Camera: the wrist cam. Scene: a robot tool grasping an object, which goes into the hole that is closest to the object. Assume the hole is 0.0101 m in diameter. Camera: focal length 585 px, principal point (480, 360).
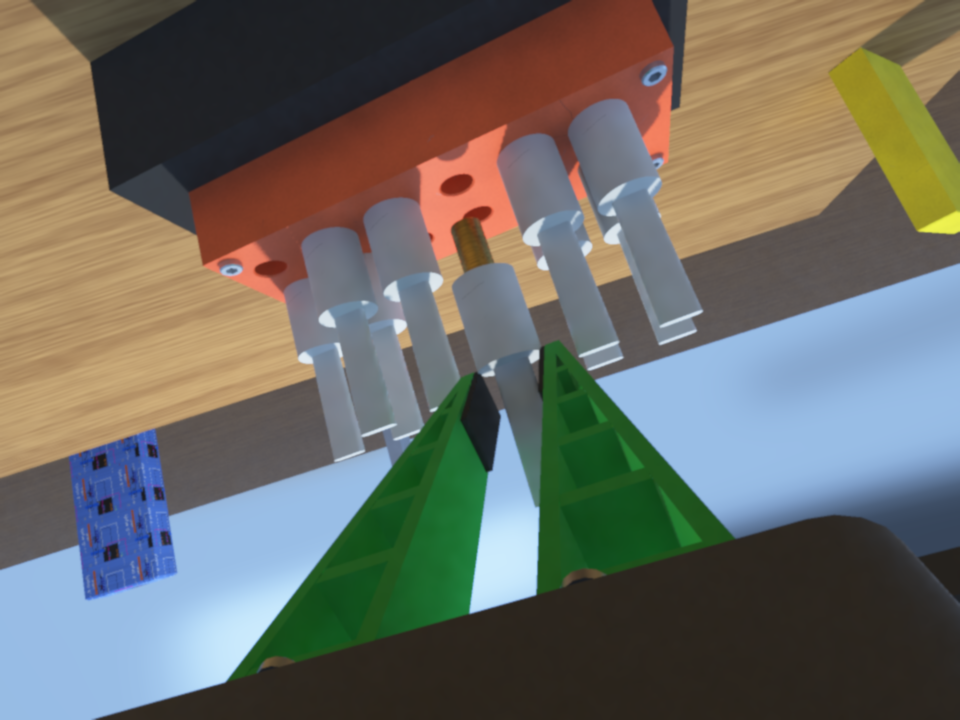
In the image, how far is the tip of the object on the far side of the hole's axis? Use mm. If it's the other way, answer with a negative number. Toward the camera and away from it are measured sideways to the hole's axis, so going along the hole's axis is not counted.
-6.1

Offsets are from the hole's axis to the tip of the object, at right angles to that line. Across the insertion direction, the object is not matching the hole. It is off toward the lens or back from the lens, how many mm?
Toward the lens, 6.1 mm.

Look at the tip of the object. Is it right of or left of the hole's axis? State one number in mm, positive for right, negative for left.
-1.5

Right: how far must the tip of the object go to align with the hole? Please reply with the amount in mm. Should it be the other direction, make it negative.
+1.5

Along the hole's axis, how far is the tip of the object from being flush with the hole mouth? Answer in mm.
16.5 mm

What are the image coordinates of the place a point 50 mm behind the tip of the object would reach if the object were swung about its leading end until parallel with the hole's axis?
(520, 392)

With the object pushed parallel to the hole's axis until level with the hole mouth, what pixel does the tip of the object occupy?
(448, 176)

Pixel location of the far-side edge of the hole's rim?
(459, 194)

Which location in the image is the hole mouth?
(457, 185)

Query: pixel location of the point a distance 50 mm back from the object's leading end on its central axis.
(520, 392)

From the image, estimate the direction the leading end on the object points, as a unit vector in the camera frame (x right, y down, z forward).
[-0.29, -0.92, 0.26]

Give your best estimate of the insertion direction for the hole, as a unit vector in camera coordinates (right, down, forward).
[-0.29, -0.92, 0.26]

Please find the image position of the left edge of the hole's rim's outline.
(441, 191)

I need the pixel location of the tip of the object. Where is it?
(465, 225)

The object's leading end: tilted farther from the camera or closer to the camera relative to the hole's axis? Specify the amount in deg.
0°

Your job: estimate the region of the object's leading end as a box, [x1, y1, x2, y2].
[450, 217, 479, 233]
